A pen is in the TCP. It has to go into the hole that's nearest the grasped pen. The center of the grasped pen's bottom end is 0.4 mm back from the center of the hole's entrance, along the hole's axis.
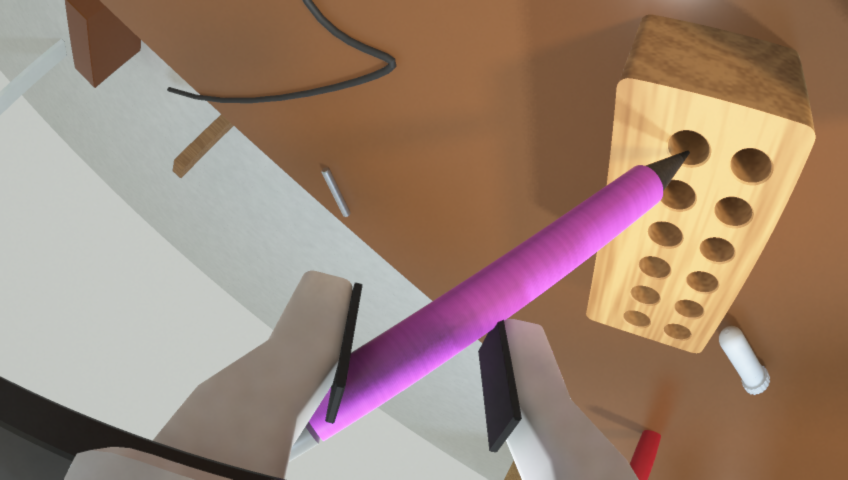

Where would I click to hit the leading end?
(688, 152)
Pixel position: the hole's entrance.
(688, 149)
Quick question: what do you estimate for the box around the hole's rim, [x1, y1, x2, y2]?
[667, 131, 709, 166]
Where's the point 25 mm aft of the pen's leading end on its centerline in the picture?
(639, 189)
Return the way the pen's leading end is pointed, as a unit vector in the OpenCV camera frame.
[0.81, -0.48, 0.33]
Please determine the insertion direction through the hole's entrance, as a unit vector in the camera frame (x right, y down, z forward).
[0.48, -0.73, 0.49]
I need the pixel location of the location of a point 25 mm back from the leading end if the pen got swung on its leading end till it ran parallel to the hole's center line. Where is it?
(676, 215)
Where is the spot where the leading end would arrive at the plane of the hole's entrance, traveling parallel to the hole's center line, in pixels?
(688, 151)
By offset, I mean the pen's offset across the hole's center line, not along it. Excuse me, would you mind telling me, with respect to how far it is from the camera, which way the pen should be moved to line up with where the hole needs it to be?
Nearer the camera
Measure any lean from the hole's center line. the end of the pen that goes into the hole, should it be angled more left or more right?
left
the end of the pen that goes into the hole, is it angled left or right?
right
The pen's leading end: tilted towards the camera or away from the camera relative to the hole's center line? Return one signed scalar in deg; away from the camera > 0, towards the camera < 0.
8
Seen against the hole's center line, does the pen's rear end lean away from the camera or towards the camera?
towards
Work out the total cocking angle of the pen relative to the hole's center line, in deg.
26
